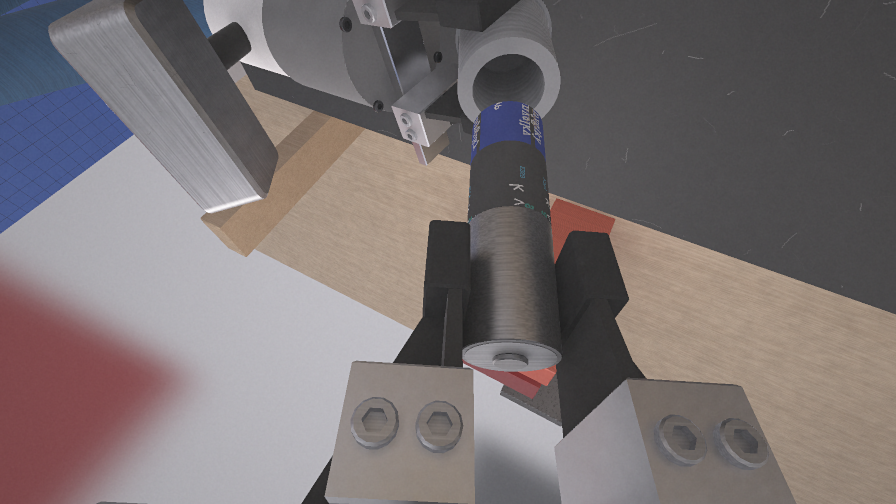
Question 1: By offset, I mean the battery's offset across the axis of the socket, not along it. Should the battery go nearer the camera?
Yes
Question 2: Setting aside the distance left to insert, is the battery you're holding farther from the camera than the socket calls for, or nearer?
Farther
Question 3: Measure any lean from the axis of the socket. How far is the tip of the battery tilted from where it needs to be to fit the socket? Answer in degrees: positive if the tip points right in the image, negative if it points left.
+3°
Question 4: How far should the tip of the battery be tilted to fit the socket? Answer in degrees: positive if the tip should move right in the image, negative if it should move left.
-3°
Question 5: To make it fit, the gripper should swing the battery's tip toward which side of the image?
Left
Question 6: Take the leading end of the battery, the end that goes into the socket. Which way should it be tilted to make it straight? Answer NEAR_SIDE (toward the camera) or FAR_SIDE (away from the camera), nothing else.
FAR_SIDE
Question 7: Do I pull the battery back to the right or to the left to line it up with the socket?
right
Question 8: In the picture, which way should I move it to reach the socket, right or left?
right
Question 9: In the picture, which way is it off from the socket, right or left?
left
